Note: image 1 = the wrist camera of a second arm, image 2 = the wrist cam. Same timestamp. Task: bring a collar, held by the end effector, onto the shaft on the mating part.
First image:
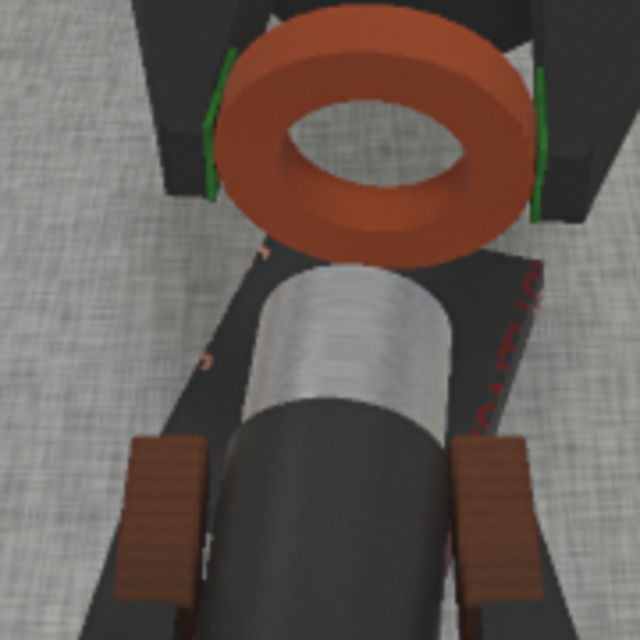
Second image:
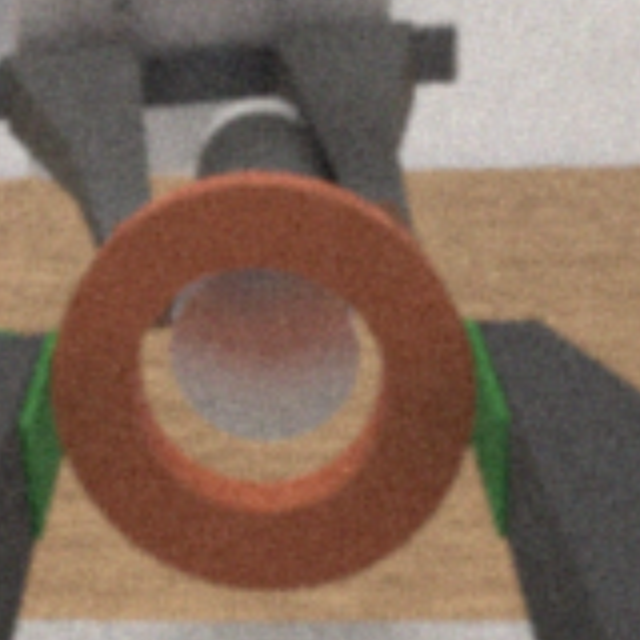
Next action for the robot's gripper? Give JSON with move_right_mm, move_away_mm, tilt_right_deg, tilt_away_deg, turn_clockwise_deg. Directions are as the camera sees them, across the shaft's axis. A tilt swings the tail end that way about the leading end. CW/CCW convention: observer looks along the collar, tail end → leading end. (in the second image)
{"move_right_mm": 0.6, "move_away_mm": 6.6, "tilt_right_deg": 0, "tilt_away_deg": 6, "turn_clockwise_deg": 0}
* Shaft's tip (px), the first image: [355, 331]
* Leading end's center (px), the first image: [373, 169]
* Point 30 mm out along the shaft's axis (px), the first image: [375, 163]
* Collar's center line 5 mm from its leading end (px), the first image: [376, 141]
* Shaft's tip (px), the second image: [263, 353]
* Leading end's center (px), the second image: [259, 368]
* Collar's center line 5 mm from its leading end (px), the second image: [258, 382]
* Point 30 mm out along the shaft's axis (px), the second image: [265, 463]
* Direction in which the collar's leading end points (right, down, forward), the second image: [0.15, -0.11, 0.98]
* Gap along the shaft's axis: 21.5 mm
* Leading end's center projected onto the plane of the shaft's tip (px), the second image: [258, 301]
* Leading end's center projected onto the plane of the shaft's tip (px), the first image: [358, 293]
